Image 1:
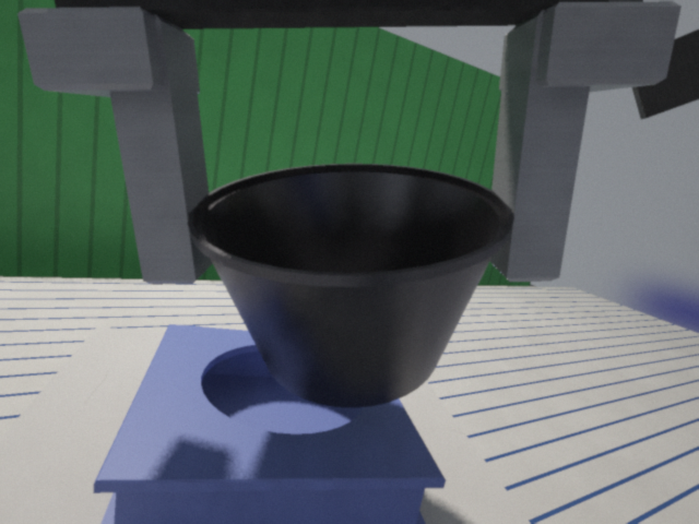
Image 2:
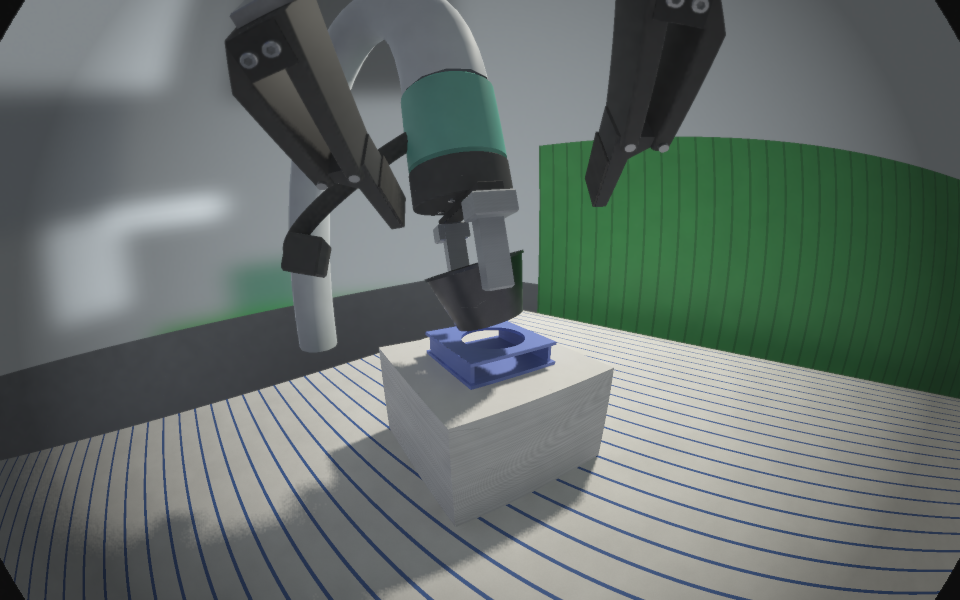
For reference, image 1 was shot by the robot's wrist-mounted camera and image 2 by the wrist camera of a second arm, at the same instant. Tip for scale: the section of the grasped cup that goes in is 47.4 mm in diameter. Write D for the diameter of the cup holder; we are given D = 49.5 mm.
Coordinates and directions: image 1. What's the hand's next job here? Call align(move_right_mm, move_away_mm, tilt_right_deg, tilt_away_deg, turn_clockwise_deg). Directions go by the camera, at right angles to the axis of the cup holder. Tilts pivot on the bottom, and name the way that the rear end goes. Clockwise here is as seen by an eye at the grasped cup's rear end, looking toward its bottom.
align(-16.3, 8.0, 11, 14, 0)
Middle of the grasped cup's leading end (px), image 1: (351, 342)
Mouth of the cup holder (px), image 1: (286, 380)
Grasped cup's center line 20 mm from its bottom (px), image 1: (351, 278)
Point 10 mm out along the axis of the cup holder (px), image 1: (291, 350)
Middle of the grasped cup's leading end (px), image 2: (490, 319)
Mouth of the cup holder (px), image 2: (493, 337)
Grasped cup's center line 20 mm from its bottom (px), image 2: (482, 292)
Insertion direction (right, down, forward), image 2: [0.01, 0.97, 0.23]
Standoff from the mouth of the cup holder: 19.6 mm
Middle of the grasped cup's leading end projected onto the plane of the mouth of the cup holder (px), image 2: (490, 345)
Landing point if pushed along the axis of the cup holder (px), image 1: (338, 404)

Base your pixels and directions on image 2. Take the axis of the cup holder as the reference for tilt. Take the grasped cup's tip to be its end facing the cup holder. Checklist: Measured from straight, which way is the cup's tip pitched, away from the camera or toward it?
The tip is pitched 6° toward the camera.

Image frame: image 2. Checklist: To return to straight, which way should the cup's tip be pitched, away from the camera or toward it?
The tip should be pitched 6° away from the camera.
